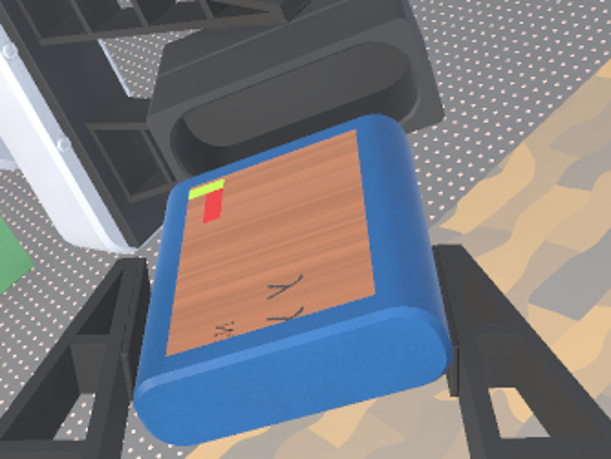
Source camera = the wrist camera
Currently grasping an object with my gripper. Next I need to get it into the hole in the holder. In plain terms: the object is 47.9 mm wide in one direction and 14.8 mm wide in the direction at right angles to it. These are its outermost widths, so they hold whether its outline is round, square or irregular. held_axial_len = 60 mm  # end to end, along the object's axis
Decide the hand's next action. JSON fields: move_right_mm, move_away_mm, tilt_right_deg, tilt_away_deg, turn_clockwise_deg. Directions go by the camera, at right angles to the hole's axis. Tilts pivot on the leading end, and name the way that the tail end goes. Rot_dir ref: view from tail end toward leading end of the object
{"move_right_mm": 1.3, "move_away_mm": 0.2, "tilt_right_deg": 0, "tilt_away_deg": 0, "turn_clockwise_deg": 0}
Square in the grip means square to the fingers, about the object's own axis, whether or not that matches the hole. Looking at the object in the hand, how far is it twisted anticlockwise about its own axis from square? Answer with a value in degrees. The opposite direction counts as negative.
+18.7
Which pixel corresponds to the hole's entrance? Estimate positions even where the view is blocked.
(291, 118)
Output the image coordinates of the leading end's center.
(285, 177)
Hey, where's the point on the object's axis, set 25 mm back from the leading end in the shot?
(285, 250)
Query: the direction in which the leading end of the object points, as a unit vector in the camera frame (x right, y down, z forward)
[0.16, -0.51, 0.85]
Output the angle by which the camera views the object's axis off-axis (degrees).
30.4
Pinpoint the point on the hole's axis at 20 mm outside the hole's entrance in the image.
(292, 165)
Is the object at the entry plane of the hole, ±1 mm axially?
no
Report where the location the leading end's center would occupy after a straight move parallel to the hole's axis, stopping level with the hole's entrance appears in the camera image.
(285, 118)
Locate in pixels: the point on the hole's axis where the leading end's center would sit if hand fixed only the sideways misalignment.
(292, 178)
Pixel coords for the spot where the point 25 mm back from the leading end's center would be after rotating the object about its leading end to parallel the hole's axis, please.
(286, 250)
